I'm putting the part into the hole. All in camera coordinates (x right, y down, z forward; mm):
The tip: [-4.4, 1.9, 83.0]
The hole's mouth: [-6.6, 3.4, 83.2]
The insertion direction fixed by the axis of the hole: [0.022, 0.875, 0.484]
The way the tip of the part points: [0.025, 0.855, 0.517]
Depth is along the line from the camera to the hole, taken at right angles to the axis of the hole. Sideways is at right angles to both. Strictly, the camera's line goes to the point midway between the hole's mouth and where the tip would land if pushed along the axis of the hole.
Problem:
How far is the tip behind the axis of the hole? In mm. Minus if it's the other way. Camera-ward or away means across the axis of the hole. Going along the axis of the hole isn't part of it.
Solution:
0.4
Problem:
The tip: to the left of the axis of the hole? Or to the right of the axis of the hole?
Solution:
right
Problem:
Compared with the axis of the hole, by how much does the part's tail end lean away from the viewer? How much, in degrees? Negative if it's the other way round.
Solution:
-2
